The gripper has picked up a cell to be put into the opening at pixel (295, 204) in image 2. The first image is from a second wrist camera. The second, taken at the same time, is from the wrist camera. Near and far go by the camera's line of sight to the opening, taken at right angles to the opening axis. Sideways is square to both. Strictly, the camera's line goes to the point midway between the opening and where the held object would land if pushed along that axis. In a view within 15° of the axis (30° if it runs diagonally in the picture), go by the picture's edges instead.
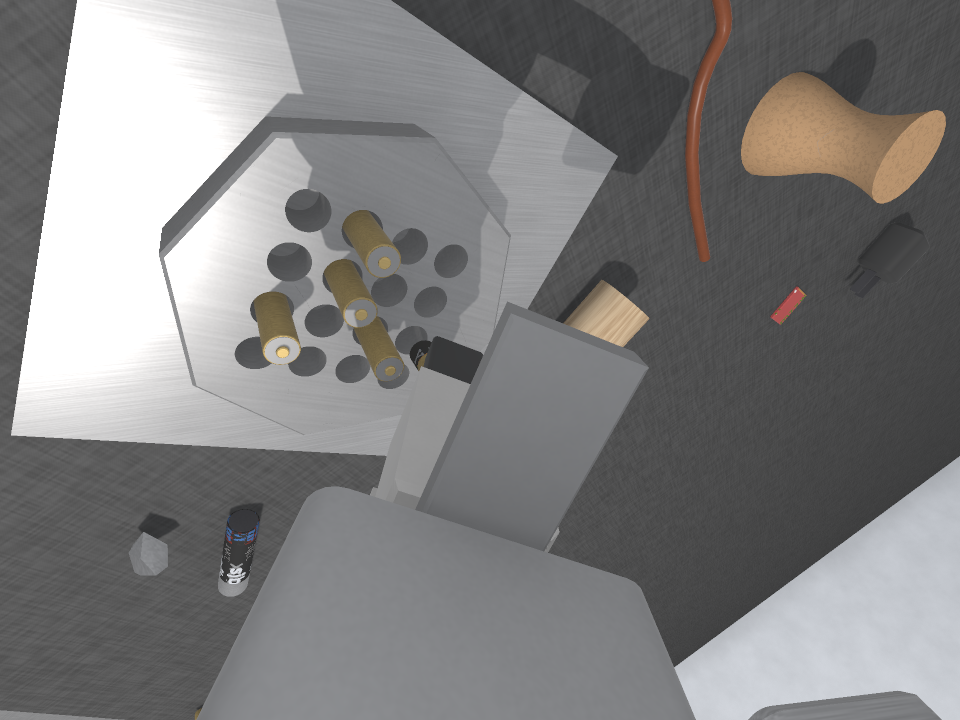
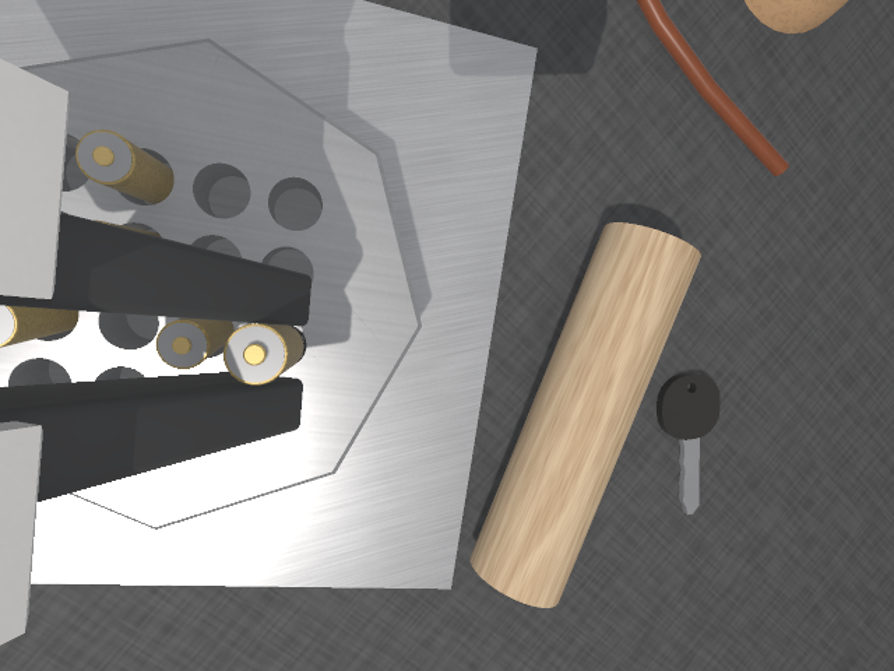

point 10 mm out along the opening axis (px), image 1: (462, 273)
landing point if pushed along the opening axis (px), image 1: (415, 341)
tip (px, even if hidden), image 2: (284, 345)
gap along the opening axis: 7 mm
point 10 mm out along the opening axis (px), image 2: (293, 199)
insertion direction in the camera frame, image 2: [-0.23, -0.12, 0.97]
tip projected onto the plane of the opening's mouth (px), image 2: (286, 341)
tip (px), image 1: (422, 351)

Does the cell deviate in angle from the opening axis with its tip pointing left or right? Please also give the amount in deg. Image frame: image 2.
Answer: 2.6° right

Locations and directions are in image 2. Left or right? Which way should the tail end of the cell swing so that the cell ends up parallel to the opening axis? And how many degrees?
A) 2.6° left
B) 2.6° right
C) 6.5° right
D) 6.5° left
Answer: B
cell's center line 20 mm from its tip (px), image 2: (274, 348)

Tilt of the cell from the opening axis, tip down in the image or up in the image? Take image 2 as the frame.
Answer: down
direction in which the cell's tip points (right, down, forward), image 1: [-0.41, -0.46, 0.79]
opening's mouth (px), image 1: (451, 261)

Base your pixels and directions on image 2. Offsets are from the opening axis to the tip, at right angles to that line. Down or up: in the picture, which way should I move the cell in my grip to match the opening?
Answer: up

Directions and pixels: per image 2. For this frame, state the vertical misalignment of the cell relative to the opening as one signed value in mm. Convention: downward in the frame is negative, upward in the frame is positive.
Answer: -35 mm

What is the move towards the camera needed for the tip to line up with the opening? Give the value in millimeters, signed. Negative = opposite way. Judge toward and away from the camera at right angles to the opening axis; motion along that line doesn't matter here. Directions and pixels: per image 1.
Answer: +20

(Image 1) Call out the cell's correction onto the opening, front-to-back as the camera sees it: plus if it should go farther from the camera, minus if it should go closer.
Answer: -20 mm
